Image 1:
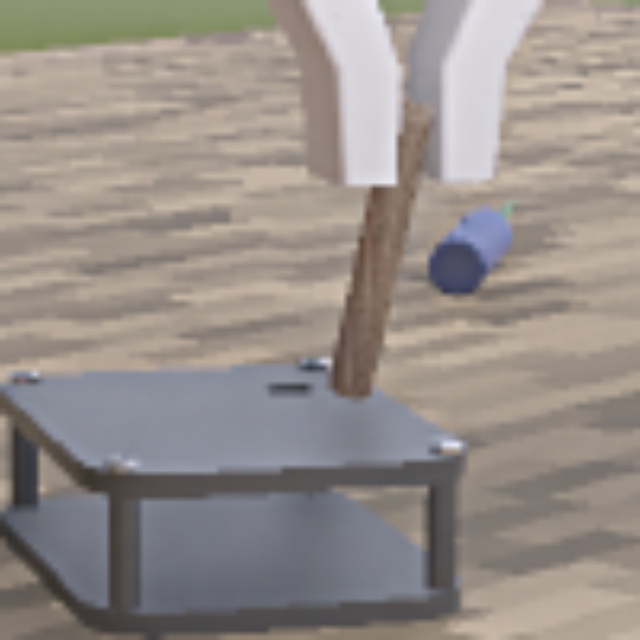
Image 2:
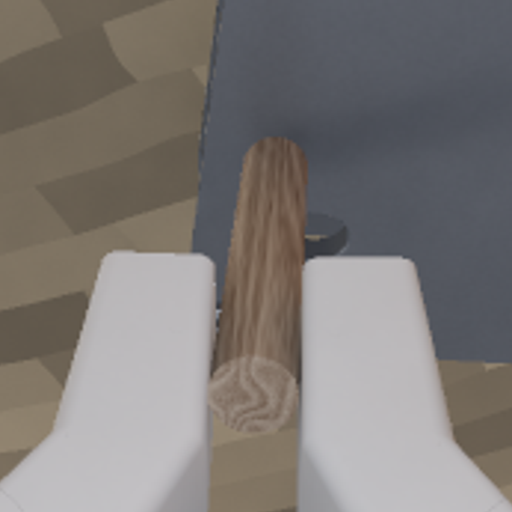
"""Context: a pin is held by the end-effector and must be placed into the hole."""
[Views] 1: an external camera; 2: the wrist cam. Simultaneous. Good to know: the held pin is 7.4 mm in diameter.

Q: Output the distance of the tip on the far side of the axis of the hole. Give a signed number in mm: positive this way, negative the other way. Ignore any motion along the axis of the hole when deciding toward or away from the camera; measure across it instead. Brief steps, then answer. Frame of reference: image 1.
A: Image 1: tip at (349, 387), hole at (288, 388)
Image 2: tip at (275, 166), hole at (314, 238)
Let g be the gap along the axis, d the offset away from image 1's camera, and s the offset to the right in image 1
s ≈ 10.4 mm
In image 1 it looks 0.4 mm out along the axis: 0.98 g + 0.2 d = 0.4
In image 2 it looks -8.3 mm out along the axis: 0.71 g + 0.63 d - 0.31 s = -8.3
Solving: g = 2.7 mm, d = -11.1 mm
=> -11.1
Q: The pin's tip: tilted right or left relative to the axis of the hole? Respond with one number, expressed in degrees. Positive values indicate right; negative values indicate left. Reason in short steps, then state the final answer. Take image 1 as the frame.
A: Tip at (349, 387)
50 mm back along its center line: (408, 122)
If it were straight, that would be at (355, 88)
The difference has a component of 52.2 px right
At about 6.17 px/mm, that's 52.2 / 6.17 = 8.5 mm
Its back end leans asin(8.5 / 50) = 10° that way, so its tip points left
=> -10
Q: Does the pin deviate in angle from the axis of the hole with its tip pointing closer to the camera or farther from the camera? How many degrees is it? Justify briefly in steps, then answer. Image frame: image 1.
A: If it were straight, the pin would be seen about 79° from end-on
It's seen about 60° from end-on
Its back end leans 79 - 60 = 19° closer to the camera, so its tip points farther from the camera
=> 19° farther
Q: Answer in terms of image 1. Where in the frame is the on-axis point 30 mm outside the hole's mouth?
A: (291, 214)
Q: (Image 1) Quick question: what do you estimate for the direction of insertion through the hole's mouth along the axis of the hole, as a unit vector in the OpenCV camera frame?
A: [-0.02, 0.97, 0.23]
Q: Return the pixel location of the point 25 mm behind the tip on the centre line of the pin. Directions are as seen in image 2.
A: (266, 257)
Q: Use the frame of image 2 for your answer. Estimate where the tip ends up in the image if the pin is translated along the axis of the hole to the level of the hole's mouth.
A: (275, 151)
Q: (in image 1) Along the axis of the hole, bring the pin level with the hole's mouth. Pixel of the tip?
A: (349, 402)
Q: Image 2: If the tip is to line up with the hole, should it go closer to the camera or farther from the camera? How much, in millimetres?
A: 14.4 mm farther
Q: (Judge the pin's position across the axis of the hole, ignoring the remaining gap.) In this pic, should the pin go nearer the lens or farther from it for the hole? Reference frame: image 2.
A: Farther
